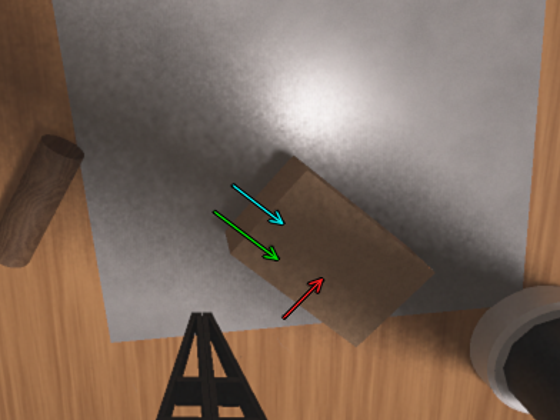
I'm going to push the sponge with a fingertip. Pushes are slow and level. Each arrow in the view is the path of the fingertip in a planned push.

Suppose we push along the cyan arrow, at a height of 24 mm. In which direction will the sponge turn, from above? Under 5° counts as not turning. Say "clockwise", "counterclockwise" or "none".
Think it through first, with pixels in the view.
The push goes from (233, 185) to (282, 223).
In the view, it goes mostly right.
The center of mass is at (324, 251). Projected to the push's height, it's at (329, 258).
The push's line passes through the center of mass.
Pushing right, through the center of mass, slides it with almost no turn.
Answer: none
